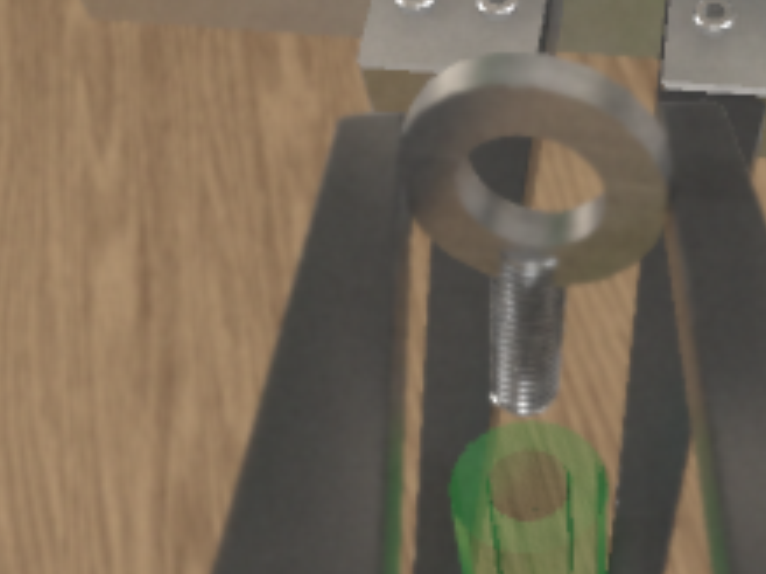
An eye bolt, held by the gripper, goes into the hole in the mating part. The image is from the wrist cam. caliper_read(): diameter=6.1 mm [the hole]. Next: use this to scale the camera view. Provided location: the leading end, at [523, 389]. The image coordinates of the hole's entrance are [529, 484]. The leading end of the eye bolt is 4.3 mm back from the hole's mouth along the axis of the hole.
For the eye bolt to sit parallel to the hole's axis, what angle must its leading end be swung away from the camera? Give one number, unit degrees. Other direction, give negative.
-0.6

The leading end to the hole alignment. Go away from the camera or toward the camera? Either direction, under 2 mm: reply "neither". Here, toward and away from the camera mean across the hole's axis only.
toward

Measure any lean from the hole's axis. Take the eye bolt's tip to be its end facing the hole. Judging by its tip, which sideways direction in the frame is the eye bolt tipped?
Left

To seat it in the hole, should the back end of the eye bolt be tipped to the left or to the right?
left

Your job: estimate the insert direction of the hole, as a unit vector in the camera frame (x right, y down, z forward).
[-0.03, 0.61, 0.79]

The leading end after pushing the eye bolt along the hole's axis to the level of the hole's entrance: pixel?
[526, 424]
